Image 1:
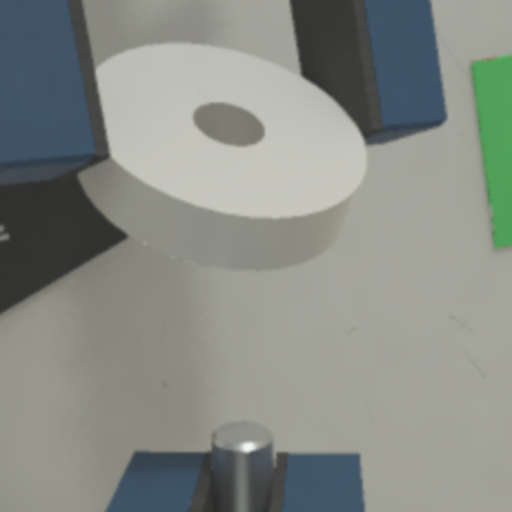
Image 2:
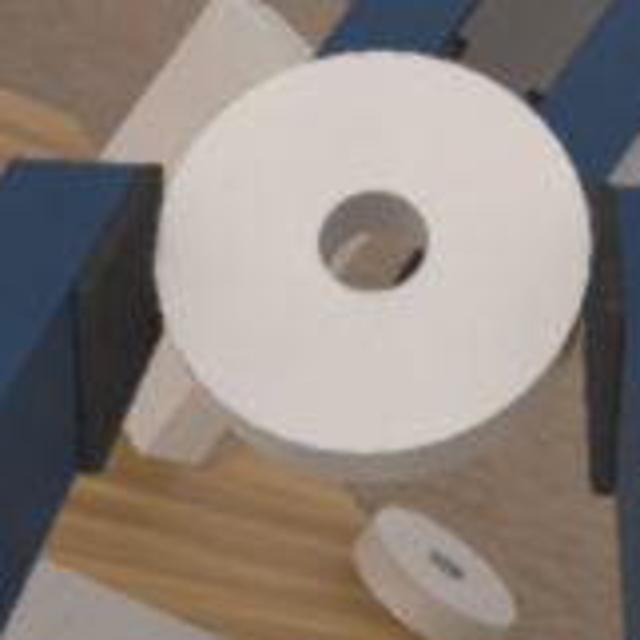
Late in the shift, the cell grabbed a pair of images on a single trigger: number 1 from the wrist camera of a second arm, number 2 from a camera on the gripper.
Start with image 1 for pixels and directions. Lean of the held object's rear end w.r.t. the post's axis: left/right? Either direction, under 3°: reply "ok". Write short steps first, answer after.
Leading end at (215, 179)
10 mm back along its center line: (230, 120)
If it were straight, that would be at (213, 108)
The difference has a component of 16.2 px right
At about 7.2 px/mm, that's 16.2 / 7.2 = 2.2 mm
Its rear end leans asin(2.2 / 10) = 13° that way, so its leading end points left
Final answer: Right
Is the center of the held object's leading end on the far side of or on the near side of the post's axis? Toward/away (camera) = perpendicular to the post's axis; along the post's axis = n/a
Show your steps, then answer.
Leading end at (215, 179), post at (242, 432)
Gap along the axis ≈ 37.8 mm
Pushed straight on, it lands at (221, 416)
Its miss has a component of 16.7 px to the far side
Scale that way ≈ 2.72 px/mm
Offset = 16.7 / 2.72 = 6.1 mm
Final answer: Far side
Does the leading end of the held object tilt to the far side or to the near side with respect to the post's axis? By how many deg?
Far side, 24°
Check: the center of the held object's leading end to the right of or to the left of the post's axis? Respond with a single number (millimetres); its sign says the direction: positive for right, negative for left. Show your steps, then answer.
Leading end at (215, 179), post at (242, 432)
Gap along the axis ≈ 37.8 mm
Pushed straight on, it lands at (221, 416)
Its miss has a component of 20.3 px left
Scale that way ≈ 6.4 px/mm
Offset = 20.3 / 6.4 = 3.2 mm
Final answer: -3.2
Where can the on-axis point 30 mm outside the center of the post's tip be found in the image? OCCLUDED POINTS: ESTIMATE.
(239, 242)
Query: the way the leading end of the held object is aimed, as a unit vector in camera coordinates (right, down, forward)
[-0.27, 0.66, 0.70]
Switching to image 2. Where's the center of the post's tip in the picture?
(404, 193)
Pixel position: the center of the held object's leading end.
(379, 280)
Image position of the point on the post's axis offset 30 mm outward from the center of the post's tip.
(388, 205)
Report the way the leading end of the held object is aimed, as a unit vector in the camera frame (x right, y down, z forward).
[-0.02, 0.48, 0.88]
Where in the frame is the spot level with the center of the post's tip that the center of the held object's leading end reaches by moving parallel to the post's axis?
(401, 252)
